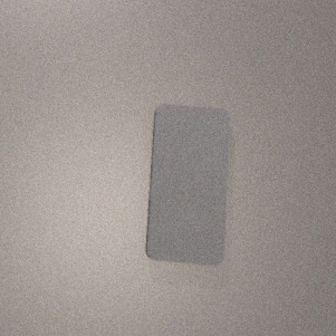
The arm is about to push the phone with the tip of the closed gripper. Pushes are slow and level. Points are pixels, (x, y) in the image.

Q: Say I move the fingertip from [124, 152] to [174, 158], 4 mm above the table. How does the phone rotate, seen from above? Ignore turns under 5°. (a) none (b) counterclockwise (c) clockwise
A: c
